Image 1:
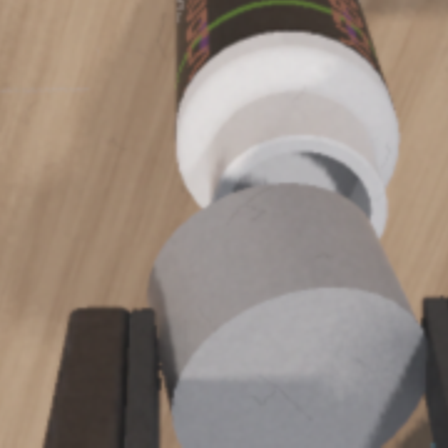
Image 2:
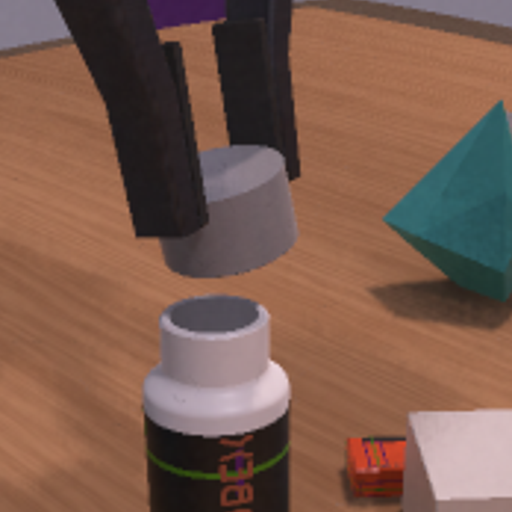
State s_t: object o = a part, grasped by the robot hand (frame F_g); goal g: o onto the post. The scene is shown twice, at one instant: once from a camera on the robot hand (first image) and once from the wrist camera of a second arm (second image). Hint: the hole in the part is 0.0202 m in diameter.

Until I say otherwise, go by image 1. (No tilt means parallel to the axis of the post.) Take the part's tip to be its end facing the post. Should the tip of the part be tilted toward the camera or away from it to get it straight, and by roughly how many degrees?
Away from the camera, 7.7°
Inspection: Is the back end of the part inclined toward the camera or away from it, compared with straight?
The back end is inclined 7.7° away from the camera.
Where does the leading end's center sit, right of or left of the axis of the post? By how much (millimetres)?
Left, 4.2 mm
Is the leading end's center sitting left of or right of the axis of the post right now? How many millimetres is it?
Left, 4.2 mm
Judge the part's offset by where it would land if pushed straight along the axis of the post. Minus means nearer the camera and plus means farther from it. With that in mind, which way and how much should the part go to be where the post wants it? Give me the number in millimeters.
+1.4 mm
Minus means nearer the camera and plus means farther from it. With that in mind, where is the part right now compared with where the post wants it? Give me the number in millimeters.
-1.4 mm
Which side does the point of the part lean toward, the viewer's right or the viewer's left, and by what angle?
The viewer's left, 9.5°
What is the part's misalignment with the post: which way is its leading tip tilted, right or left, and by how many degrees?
Left, 9.5 degrees
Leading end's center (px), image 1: (264, 277)
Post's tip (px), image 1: (298, 214)
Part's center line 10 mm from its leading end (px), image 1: (292, 359)
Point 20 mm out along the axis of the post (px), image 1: (320, 349)
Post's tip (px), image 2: (213, 314)
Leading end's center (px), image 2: (231, 245)
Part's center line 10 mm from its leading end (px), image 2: (218, 192)
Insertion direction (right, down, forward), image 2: [0.00, 0.85, 0.52]
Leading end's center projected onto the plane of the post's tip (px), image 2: (232, 307)
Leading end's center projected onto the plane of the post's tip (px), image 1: (257, 208)
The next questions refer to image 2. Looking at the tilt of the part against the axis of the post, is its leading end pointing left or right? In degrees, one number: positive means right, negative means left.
11.1
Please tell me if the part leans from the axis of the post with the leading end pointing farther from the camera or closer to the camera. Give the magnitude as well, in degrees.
Farther, 5.2 degrees
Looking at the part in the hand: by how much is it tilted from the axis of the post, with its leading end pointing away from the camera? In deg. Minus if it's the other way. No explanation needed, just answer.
5.2
